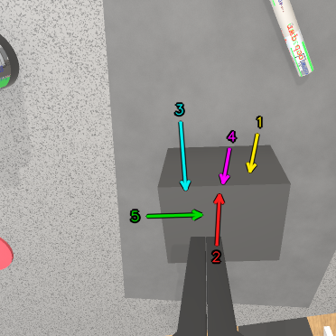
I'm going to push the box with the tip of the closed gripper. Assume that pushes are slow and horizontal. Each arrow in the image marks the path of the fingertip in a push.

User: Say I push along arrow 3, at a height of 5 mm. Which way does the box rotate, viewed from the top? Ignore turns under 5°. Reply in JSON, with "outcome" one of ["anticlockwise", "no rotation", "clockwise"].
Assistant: {"outcome": "anticlockwise"}
